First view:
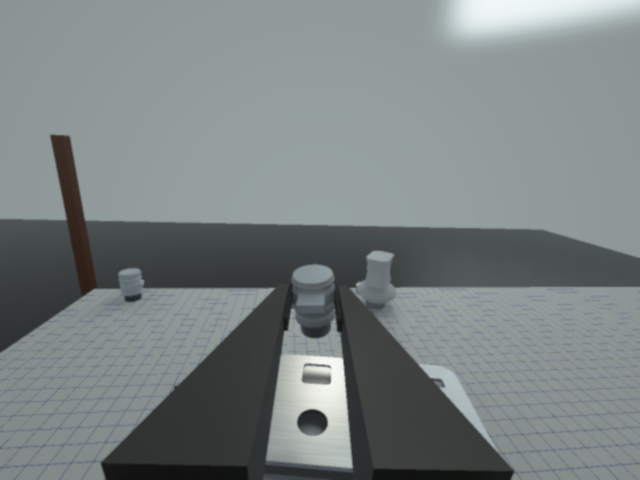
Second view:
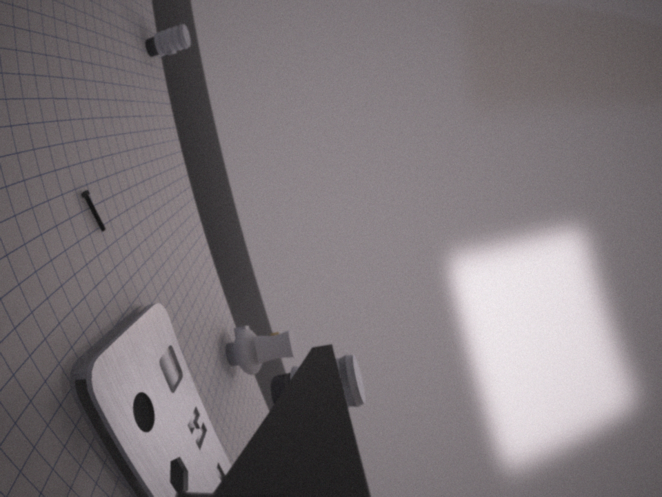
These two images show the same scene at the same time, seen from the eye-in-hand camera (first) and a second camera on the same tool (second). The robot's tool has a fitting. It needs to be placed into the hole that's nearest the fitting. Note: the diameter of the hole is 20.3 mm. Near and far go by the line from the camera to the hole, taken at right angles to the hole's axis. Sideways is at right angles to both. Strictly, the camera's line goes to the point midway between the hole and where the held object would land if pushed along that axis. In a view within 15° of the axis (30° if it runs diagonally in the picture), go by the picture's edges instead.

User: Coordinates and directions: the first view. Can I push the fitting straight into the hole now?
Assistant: Not yet. Swing the fitting's back end 4.9° to the right and 6.0° further from the camera, pivoting on its tip. Then push it straight in.

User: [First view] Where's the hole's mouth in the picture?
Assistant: [312, 421]

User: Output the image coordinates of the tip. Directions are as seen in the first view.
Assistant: [315, 328]

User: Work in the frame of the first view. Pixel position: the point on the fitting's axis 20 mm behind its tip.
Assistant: [314, 299]

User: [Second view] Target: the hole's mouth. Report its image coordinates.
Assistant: [144, 412]

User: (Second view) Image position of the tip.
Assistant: [278, 395]

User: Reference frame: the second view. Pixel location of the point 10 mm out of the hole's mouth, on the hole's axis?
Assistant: [161, 411]

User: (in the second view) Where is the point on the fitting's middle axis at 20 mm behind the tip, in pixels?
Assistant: [321, 387]

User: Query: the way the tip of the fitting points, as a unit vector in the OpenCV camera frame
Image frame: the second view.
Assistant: [-0.96, 0.26, 0.10]

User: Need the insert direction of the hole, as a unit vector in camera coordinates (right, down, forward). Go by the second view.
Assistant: [-0.98, 0.21, -0.02]

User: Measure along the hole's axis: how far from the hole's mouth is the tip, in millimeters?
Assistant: 69 mm

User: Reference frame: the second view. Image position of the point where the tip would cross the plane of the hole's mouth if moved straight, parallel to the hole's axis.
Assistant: [143, 411]

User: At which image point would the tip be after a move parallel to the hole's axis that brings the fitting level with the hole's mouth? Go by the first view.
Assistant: [311, 421]

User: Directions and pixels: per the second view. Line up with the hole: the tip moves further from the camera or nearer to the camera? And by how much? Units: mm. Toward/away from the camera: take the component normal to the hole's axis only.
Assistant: 0 mm

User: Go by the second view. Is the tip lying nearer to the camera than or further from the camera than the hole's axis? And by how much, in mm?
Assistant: 0 mm
